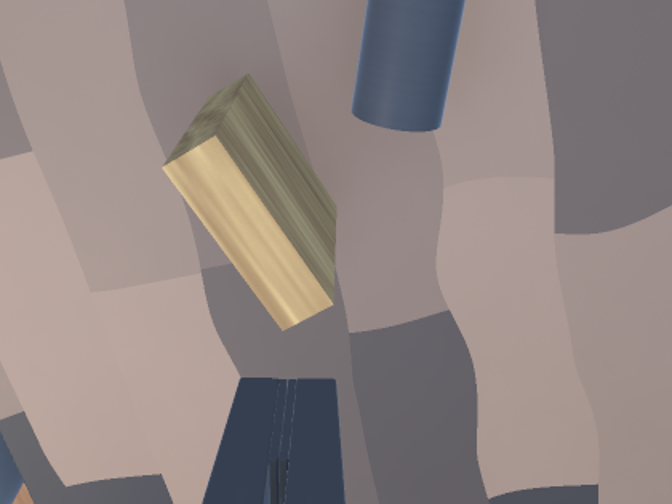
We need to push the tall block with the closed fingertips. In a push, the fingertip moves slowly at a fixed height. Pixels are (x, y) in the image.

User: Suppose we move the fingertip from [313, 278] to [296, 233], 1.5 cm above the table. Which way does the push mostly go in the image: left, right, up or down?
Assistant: up

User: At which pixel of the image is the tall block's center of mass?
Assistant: [264, 190]

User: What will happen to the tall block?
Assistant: It slides along with almost no turn.
